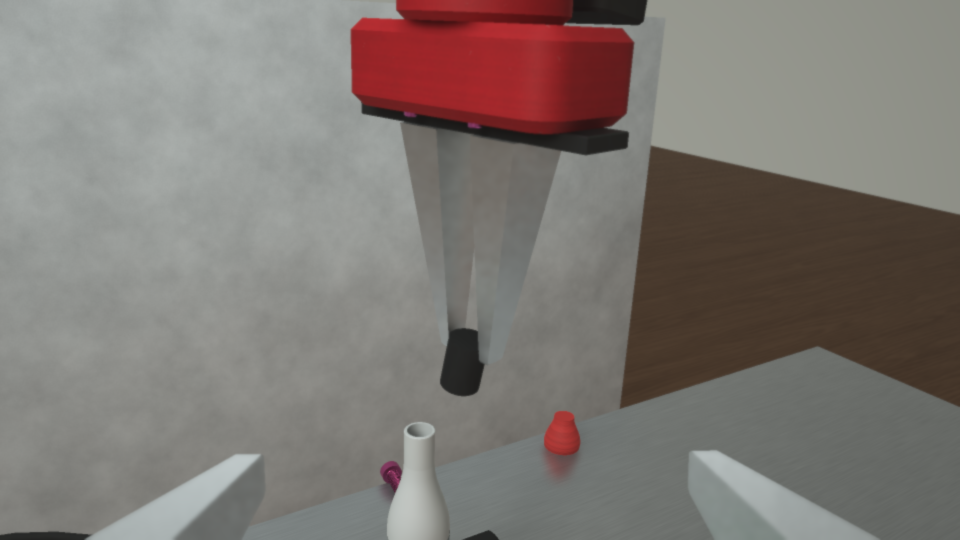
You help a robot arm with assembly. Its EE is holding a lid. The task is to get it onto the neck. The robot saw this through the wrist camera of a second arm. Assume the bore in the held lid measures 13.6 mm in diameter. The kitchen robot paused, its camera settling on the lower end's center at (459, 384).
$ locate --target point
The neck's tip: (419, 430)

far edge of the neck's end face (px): (420, 421)
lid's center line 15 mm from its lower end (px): (465, 355)
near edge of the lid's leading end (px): (459, 396)
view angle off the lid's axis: 55.4°
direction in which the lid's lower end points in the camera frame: [-0.19, 0.88, 0.43]

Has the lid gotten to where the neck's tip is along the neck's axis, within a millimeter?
no
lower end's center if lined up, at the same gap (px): (420, 404)
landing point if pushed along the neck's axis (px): (458, 409)

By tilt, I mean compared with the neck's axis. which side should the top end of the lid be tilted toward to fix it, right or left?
left

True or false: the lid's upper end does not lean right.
false

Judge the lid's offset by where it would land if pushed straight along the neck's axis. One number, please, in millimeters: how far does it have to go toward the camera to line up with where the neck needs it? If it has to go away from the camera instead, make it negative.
+17.3 mm

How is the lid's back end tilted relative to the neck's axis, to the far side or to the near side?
near side
